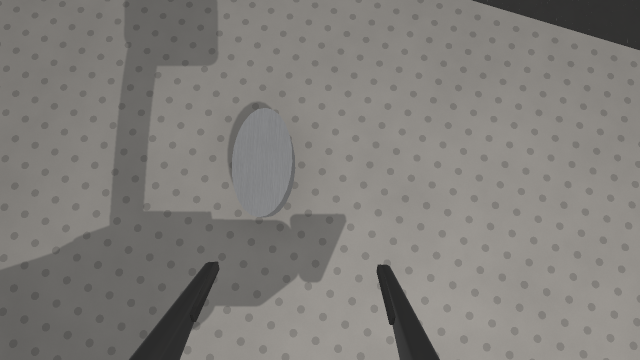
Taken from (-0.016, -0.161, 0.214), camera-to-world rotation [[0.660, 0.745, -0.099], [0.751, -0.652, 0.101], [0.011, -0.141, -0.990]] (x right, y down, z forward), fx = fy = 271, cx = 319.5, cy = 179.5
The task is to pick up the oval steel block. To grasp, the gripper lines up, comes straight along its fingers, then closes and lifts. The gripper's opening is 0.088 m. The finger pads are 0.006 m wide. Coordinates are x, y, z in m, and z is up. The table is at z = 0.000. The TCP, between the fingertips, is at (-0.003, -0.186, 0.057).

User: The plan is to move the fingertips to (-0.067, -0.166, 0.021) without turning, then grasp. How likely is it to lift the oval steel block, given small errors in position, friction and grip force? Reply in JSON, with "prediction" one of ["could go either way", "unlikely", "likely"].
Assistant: {"prediction": "likely"}
